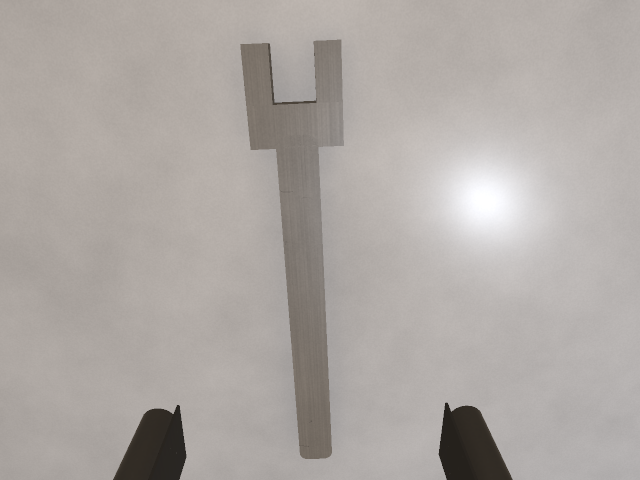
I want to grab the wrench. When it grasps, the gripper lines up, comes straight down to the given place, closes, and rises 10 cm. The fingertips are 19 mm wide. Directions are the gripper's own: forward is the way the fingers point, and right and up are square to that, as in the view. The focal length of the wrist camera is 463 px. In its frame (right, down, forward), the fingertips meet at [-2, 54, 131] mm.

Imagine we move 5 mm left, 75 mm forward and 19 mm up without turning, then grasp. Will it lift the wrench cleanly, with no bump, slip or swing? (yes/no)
yes

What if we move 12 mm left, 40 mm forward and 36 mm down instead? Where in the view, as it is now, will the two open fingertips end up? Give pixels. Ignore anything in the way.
[187, 427] and [375, 425]
